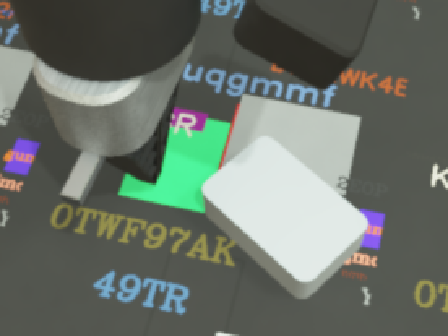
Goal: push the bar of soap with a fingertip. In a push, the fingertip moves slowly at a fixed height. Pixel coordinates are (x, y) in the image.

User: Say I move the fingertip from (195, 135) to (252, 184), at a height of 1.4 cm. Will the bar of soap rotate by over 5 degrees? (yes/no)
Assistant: no
